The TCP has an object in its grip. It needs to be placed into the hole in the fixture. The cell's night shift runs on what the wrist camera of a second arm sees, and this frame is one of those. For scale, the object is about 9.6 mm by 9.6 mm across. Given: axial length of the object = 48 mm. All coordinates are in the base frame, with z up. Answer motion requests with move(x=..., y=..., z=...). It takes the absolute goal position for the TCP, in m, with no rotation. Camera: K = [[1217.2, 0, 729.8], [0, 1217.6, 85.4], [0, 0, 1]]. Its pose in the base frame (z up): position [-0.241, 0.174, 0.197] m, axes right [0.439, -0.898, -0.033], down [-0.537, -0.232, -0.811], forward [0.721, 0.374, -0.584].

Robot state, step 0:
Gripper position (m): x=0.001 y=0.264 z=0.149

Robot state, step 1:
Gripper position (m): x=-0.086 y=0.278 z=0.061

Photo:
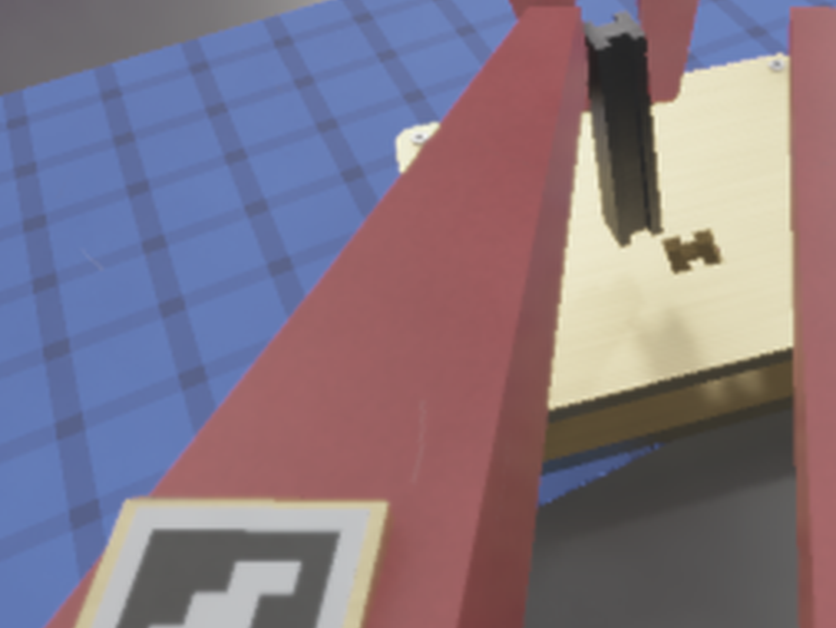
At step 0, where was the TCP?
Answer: x=0.001 y=0.264 z=0.149
